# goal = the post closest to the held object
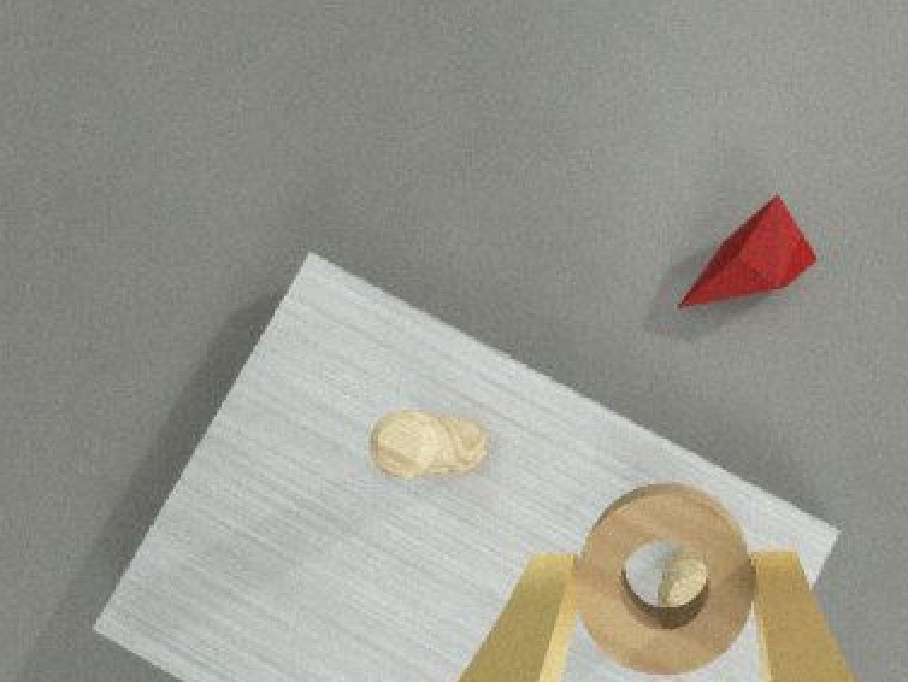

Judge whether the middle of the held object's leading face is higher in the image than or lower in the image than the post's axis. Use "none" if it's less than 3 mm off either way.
Higher

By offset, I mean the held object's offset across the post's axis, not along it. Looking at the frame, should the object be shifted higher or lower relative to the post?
Lower

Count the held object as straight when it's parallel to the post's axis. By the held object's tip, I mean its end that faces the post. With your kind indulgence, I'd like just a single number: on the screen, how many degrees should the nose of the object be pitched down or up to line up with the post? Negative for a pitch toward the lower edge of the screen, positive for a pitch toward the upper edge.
-8°
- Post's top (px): (691,600)
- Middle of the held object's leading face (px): (666,566)
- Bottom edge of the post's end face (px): (691,623)
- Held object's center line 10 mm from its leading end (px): (664,582)
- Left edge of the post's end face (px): (668,600)
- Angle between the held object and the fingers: 11°
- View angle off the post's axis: 8°

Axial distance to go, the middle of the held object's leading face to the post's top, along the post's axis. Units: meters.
Unclear from nearly end-on: roughly 0.0050 to 0.0230 m. A side view would settle it.
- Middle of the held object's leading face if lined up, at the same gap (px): (691,610)
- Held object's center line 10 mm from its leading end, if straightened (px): (664,573)
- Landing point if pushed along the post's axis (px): (669,558)
